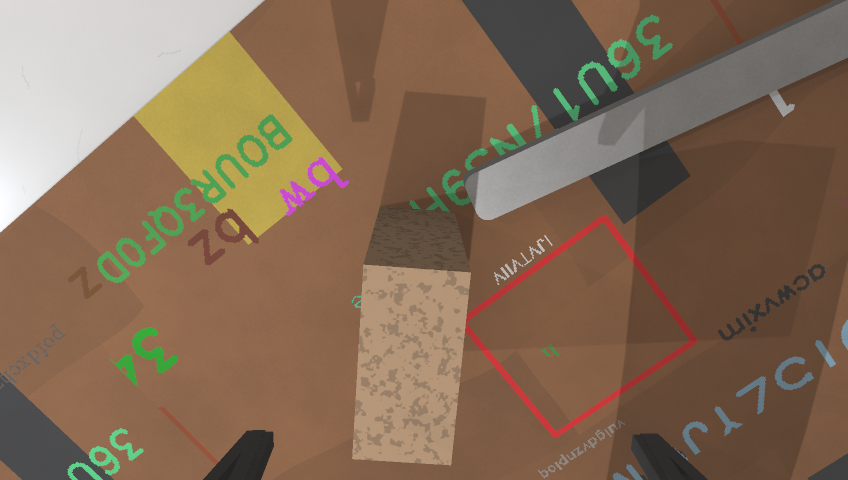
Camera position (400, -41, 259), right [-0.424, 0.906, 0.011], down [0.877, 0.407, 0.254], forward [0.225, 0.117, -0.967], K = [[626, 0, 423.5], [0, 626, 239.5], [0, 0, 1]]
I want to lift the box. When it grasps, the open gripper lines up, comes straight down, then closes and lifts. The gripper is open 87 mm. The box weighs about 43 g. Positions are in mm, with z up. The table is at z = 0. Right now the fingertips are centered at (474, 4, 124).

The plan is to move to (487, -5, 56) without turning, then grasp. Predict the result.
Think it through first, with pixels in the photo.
Open fingertips: (279, 350) and (526, 352)
Their height above the table: 56 mm
Way in: clear.
The fingers overlap it by 29 mm from their tips.
Width at the pads: 31 mm
Once gripped, the pads press on it head-on.
Weight: about 43 g
Center of mass: (410, 317), 7 mm horizontally from the middle of where it's gripped
The pads can hold that.
Answer: It's held firmly, and lifts cleanly.
